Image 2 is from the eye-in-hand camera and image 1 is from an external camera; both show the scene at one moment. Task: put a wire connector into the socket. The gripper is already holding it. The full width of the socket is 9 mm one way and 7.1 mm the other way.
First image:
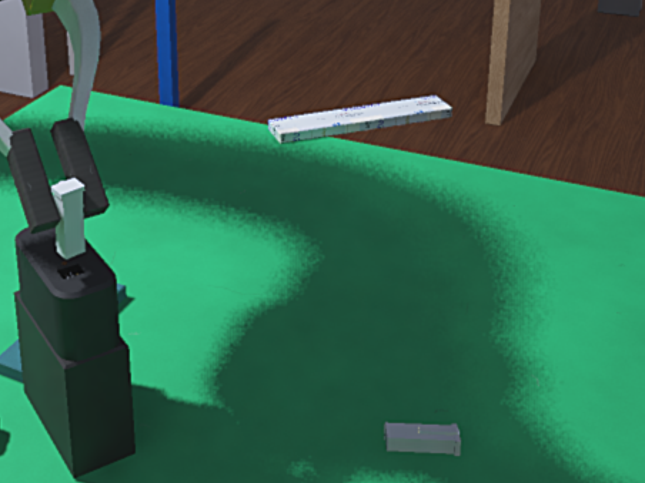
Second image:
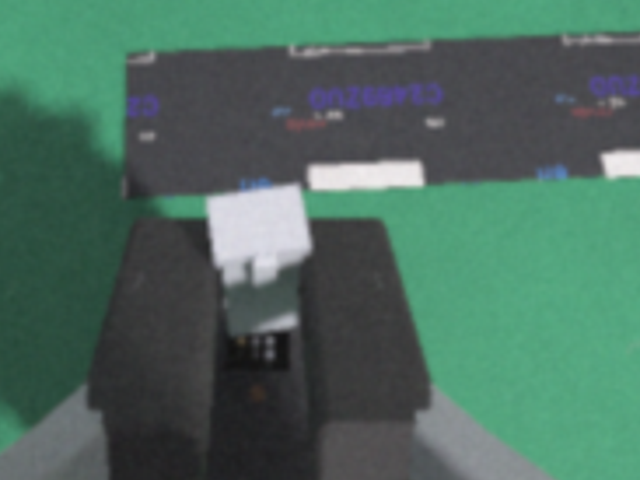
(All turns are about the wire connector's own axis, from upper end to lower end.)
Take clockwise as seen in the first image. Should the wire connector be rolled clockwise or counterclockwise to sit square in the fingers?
clockwise
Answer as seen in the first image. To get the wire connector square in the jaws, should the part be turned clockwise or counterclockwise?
clockwise
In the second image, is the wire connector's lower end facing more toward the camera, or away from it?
away
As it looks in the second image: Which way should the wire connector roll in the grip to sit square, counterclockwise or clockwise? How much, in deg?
clockwise, 9°
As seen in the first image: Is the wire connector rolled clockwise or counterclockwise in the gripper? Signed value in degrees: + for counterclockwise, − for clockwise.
+9
